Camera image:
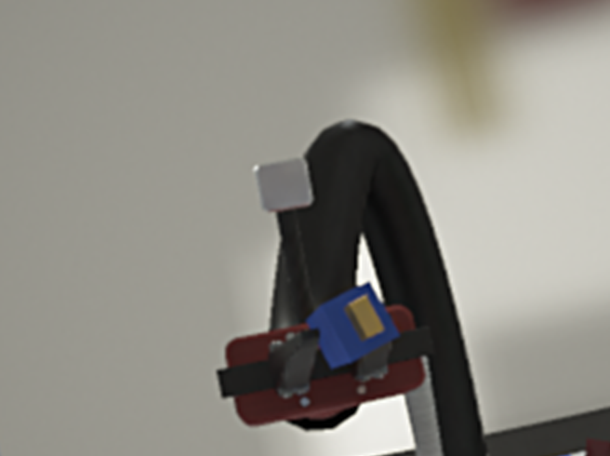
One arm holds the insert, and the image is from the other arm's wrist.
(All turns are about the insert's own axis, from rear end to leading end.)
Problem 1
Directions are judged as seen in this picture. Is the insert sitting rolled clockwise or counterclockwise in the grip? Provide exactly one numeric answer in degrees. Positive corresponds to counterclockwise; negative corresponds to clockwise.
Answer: 16.8
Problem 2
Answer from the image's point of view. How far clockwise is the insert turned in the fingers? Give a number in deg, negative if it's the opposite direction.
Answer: -16.8
